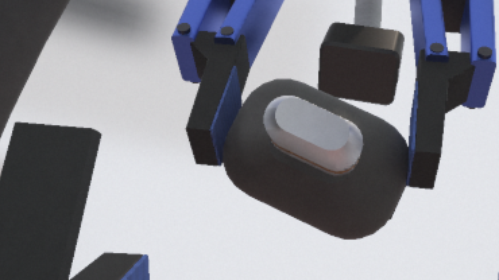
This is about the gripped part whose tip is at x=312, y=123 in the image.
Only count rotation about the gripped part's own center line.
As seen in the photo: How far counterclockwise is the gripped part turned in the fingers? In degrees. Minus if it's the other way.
-19
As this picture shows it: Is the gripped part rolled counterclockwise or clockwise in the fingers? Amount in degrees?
Clockwise, 19°
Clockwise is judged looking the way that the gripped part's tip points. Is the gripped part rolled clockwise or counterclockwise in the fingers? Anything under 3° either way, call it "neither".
Counterclockwise
